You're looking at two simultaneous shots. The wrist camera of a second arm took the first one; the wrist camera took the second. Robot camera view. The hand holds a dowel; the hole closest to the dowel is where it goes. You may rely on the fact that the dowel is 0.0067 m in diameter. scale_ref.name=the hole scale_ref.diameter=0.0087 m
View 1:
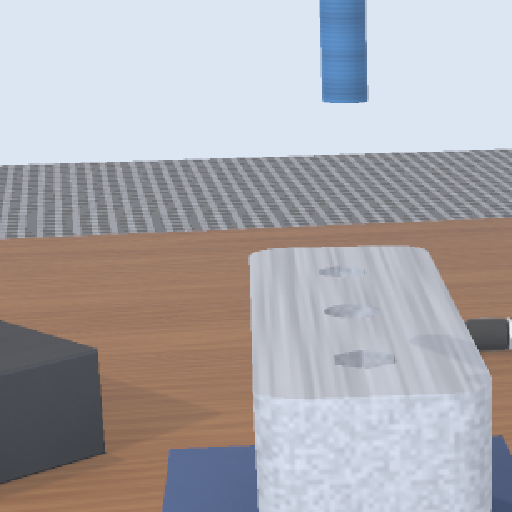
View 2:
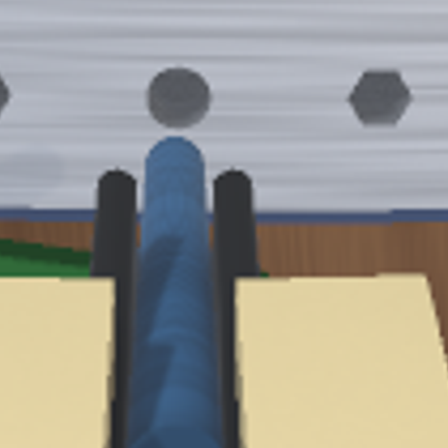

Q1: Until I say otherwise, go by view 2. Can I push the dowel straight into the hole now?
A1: Yes. It's lined up and straight, so slide it straight in.

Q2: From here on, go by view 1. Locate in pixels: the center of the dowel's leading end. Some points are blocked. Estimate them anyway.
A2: (344, 100)

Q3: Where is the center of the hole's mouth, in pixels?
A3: (352, 310)

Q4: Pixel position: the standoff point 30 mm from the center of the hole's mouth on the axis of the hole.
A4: (347, 112)

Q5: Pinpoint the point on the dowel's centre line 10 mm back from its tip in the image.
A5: (343, 30)

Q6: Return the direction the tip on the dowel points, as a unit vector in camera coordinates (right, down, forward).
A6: [-0.01, 0.95, 0.32]

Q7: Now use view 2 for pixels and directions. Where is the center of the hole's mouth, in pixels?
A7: (178, 98)

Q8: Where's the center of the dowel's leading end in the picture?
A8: (174, 164)

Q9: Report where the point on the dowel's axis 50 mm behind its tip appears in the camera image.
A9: (174, 345)

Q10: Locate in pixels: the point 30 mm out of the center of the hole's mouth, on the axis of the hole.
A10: (179, 163)

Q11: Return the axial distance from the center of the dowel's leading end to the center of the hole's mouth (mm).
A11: 32 mm

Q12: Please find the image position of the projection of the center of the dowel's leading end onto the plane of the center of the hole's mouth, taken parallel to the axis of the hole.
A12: (174, 95)

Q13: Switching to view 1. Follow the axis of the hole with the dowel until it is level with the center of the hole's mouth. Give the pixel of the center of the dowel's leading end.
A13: (349, 311)
